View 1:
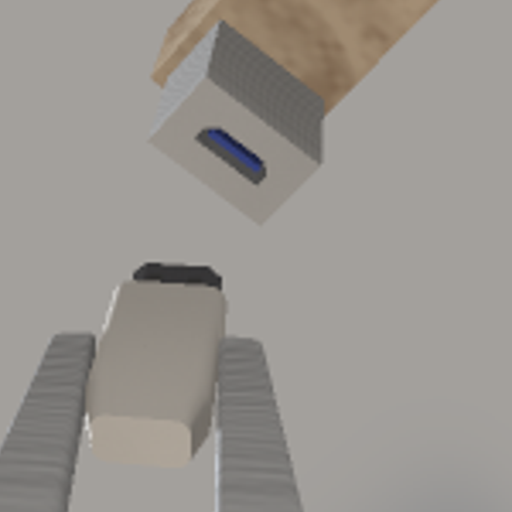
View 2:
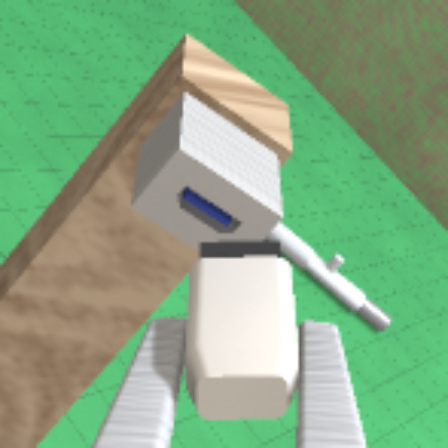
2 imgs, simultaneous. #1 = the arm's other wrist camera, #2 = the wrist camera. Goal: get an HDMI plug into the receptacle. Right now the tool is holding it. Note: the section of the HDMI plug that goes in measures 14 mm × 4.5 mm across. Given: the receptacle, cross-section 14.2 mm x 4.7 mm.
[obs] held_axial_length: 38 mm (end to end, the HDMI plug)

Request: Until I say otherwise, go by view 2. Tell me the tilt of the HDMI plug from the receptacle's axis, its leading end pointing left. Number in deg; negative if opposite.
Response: 0
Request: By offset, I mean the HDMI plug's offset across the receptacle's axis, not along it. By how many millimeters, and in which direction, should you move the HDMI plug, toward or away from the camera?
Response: 8 mm away from the camera
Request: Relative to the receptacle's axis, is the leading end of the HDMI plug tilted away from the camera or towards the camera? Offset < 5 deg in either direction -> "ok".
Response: ok
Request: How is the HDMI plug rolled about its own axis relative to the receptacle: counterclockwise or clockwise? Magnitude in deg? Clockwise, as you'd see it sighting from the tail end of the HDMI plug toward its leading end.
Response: 38 deg counterclockwise
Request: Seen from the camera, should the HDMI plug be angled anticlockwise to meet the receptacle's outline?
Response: No
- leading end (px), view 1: (178, 275)
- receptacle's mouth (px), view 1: (234, 153)
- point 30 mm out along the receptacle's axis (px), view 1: (217, 245)
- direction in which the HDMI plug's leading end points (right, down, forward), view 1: [0.11, -0.41, 0.91]
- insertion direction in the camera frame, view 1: [0.11, -0.41, 0.91]
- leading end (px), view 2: (239, 251)
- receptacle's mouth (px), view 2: (207, 212)
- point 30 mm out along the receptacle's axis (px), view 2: (204, 300)
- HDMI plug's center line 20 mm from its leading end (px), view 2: (241, 320)
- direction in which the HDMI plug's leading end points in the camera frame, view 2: [-0.05, -0.41, 0.91]
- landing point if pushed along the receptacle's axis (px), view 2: (238, 176)
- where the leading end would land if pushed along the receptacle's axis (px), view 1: (197, 191)
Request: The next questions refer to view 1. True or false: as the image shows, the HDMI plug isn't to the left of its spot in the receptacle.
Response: False
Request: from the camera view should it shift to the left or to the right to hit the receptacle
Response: to the right
